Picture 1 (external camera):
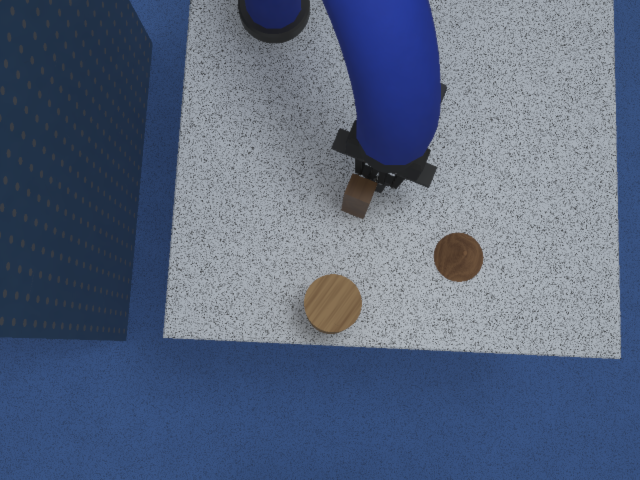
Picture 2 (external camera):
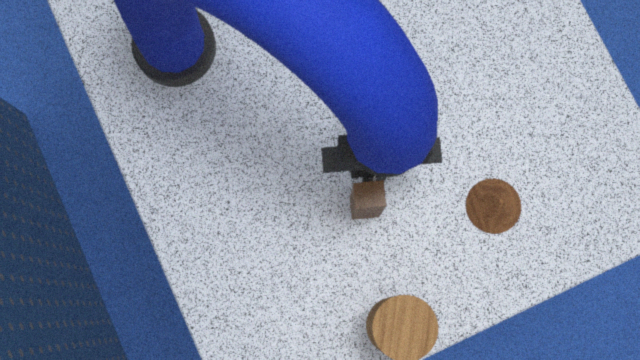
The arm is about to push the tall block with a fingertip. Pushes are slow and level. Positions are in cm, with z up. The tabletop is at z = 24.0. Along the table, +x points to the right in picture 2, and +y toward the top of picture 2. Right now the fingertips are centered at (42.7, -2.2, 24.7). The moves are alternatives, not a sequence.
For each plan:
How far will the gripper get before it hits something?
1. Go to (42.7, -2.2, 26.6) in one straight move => All the way
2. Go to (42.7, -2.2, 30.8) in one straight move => All the way
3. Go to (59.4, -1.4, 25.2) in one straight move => All the way
